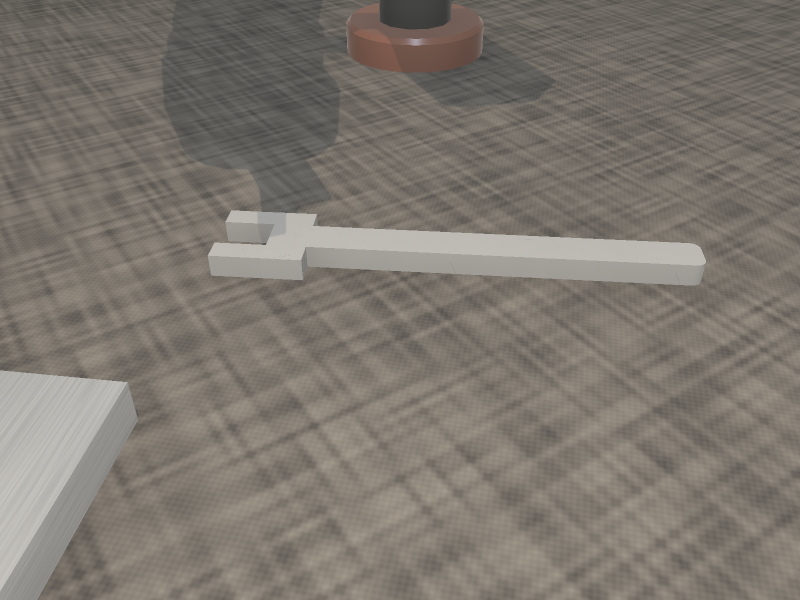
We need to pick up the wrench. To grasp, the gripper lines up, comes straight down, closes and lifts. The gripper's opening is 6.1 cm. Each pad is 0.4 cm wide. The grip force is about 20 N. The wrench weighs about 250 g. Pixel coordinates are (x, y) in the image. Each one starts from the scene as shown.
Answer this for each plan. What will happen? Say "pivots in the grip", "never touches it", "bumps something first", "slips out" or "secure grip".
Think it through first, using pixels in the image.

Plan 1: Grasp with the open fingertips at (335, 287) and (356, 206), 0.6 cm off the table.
Way in: clear.
The fingers overlap it by 0.4 cm from their tips.
Width at the pads: 1.5 cm
Once gripped, the pads press on it head-on.
Weight: about 250 g
Center of mass: (433, 251), 3.5 cm horizontally from the middle of where it's gripped
The pads can hold that.
Answer: secure grip

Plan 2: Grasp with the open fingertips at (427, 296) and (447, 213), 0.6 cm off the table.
Way in: clear.
The fingers overlap it by 0.3 cm from their tips.
Width at the pads: 1.5 cm
Once gripped, the pads press on it head-on.
Weight: about 250 g
Center of mass: (433, 251), 0.2 cm horizontally from the middle of where it's gripped
The pads can hold that.
Answer: secure grip
